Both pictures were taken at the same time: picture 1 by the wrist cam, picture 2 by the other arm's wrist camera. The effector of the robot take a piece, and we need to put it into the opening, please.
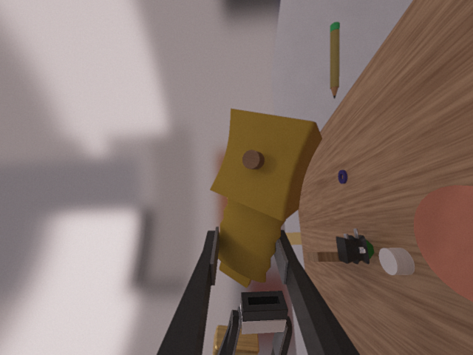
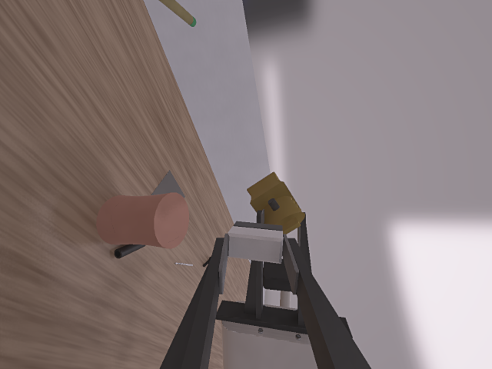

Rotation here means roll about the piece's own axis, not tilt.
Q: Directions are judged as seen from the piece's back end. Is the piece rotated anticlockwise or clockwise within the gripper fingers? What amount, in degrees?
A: Clockwise, 30.6 deg
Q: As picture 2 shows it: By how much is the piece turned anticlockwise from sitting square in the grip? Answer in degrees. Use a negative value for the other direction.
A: 30.6
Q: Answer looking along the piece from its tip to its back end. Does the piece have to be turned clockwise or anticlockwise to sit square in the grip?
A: Clockwise
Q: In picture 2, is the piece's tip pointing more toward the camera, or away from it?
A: Toward
